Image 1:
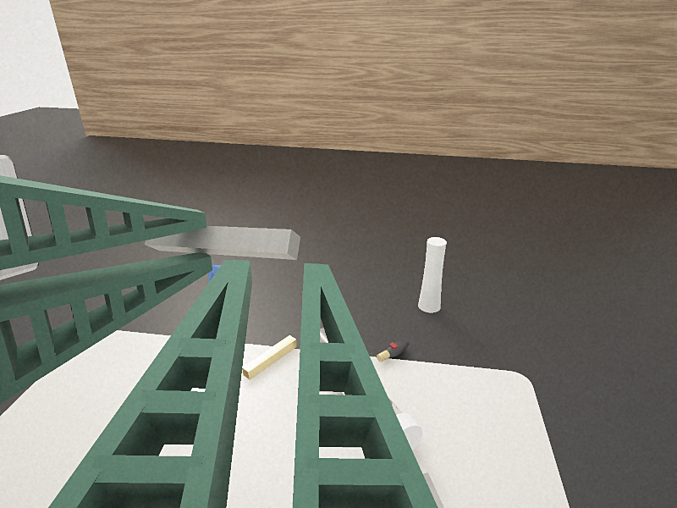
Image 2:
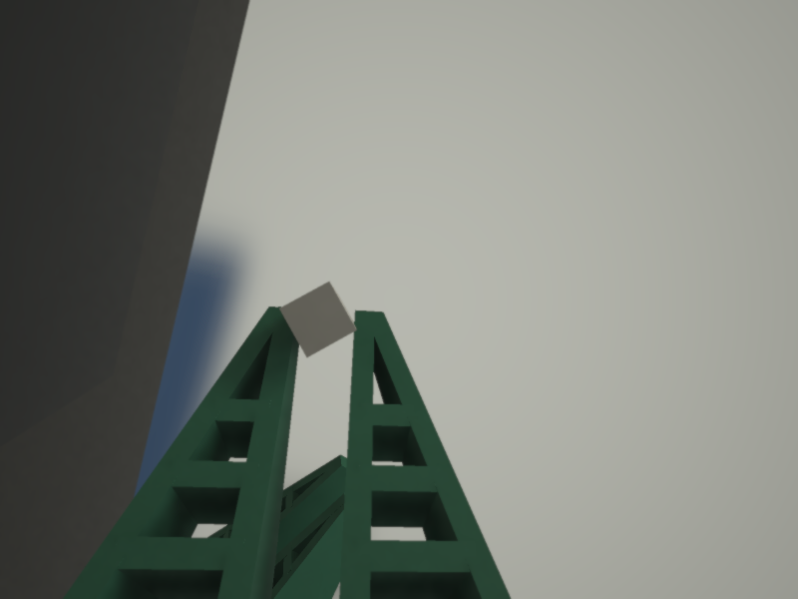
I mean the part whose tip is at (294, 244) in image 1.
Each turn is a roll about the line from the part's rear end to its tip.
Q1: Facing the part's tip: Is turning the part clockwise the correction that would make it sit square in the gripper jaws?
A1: no
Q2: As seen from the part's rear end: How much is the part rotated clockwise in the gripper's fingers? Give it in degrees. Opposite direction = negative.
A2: -32
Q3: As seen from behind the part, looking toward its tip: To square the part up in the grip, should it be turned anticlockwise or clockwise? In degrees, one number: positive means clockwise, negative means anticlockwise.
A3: 32
